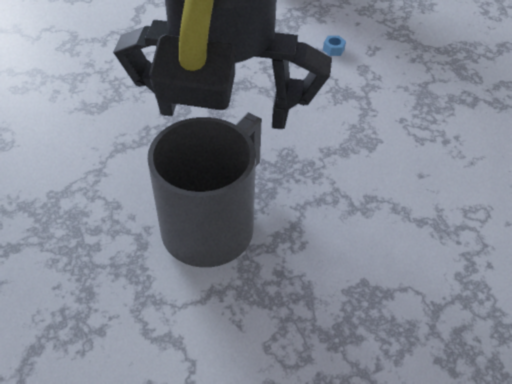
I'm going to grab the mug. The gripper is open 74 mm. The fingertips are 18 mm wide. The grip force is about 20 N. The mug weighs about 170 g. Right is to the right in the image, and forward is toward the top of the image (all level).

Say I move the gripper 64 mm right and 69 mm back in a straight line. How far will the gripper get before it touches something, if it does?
About 39 mm
